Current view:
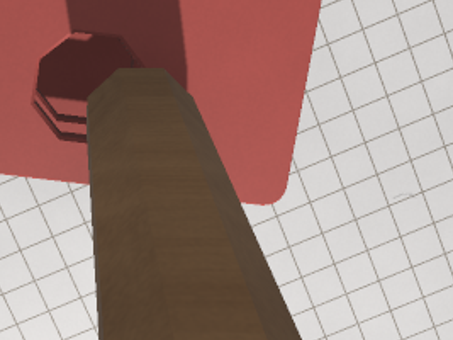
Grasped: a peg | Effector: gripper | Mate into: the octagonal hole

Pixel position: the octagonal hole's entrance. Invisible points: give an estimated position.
(89, 88)

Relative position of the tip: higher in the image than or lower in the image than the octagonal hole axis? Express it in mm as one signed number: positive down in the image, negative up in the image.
5.7

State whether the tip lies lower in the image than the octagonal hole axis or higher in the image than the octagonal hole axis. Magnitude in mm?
lower, 5.7 mm

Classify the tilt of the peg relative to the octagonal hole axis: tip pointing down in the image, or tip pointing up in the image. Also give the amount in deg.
up, 10°

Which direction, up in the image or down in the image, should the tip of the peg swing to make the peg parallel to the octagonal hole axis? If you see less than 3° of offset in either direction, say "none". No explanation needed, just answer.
down

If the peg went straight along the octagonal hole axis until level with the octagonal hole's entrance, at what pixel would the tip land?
(137, 114)

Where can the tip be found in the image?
(139, 117)

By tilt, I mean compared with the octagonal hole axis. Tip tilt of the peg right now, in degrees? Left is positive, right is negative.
-3°

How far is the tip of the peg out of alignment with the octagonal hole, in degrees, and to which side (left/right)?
3 degrees, right

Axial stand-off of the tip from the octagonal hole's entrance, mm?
Can't tell exactly from nearly end-on: about 0 to 12 mm. A side view would settle it.
